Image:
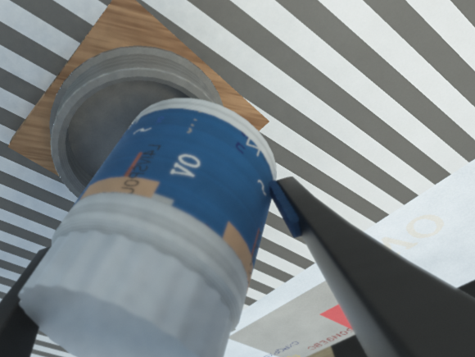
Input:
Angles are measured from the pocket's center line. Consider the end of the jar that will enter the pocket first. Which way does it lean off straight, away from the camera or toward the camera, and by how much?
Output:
Toward the camera, 6°

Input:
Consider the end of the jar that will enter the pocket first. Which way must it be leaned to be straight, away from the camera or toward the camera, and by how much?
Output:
Away from the camera, 6°

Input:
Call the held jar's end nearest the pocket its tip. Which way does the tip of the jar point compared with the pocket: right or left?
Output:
Right

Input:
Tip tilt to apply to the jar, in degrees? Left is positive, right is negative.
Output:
+26°

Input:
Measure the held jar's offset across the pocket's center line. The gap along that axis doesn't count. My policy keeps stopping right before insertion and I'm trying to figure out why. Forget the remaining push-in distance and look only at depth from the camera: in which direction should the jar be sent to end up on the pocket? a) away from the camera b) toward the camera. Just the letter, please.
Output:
a

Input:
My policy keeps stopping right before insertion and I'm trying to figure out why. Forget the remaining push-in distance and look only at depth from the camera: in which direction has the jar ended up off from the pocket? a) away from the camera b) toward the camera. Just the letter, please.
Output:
b

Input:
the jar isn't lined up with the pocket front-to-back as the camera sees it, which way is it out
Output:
forward, toward the camera

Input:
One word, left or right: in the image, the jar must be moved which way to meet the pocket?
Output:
left

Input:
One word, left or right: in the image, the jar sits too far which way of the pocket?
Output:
right

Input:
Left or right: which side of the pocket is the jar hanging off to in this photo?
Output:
right
